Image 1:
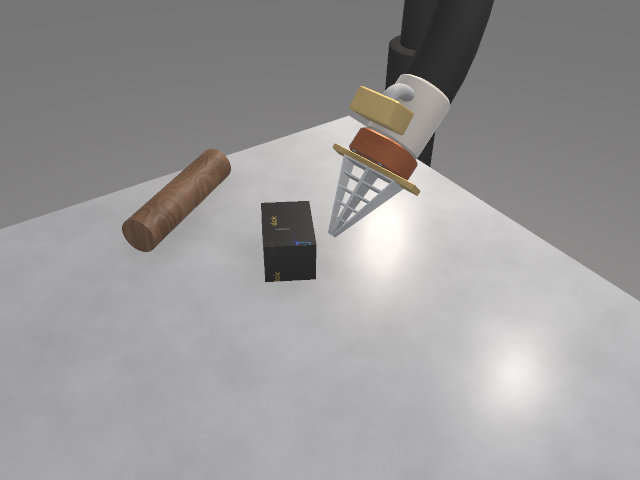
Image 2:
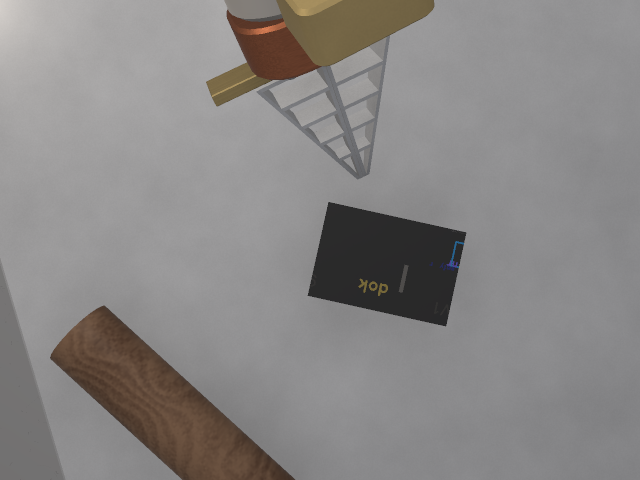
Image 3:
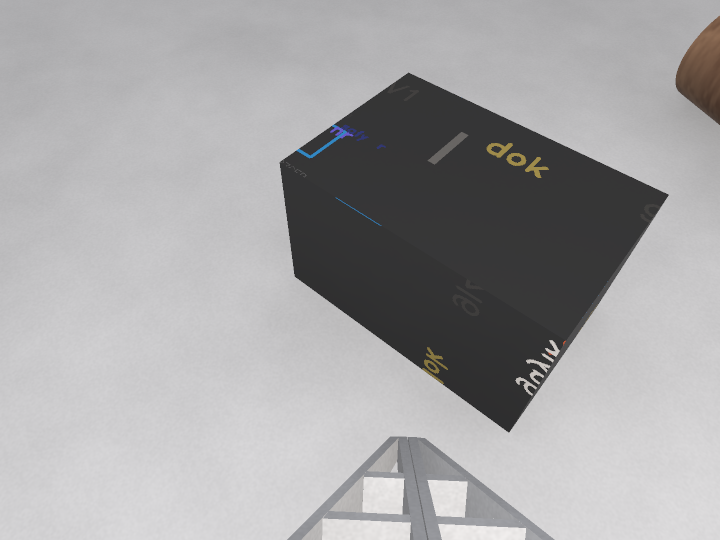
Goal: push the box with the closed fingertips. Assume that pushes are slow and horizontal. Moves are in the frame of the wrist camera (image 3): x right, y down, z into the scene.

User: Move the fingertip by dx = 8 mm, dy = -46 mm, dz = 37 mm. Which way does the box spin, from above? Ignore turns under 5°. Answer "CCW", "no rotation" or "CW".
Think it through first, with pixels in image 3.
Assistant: The push goes from (407, 448) to (423, 237).
In image 3, it goes mostly up.
The center of mass is at (455, 241). Projected to the push's height, it's at (448, 271).
The push's line passes left of the center of mass.
Pushing up, left of the center of mass, turns it clockwise.
Answer: CW
